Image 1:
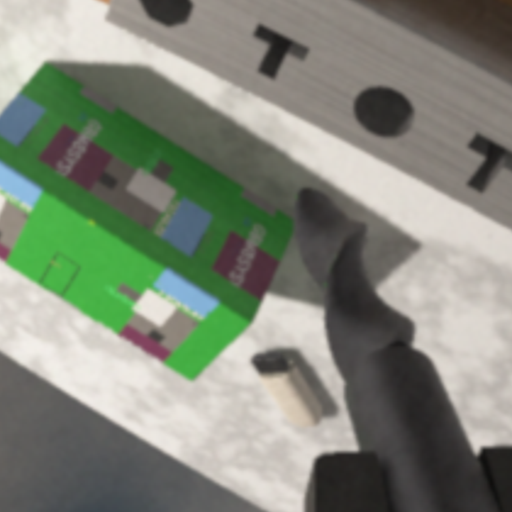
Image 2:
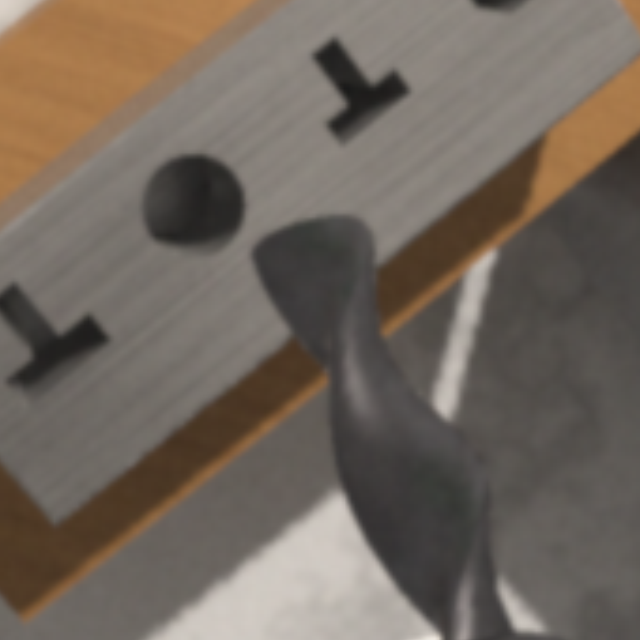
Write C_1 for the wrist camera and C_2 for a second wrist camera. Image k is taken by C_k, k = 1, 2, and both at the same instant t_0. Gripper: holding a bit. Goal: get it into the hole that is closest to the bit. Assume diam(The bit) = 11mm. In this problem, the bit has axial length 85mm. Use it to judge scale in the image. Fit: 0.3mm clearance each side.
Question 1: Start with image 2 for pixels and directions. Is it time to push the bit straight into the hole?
No. Tilt the bit's back end 4.9° to the left and 30.9° toward the top of the picture, pivoting on its leading end. Move the bit 4.7 mm to the left. Then guide it straight in.
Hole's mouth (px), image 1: [383, 112]
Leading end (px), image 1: [322, 212]
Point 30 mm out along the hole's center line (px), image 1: [342, 222]
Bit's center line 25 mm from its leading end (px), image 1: [353, 288]
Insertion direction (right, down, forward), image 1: [0.42, -0.64, 0.65]
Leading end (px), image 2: [308, 239]
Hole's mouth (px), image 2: [194, 206]
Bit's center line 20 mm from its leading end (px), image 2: [378, 395]
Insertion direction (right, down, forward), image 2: [-0.11, -0.25, 0.96]
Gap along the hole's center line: 32.6 mm
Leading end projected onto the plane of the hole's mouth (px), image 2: [235, 202]
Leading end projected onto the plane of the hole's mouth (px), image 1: [370, 92]

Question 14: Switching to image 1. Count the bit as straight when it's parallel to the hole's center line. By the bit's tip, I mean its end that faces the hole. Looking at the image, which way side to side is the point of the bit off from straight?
Left

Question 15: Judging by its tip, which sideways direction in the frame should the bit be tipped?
Right
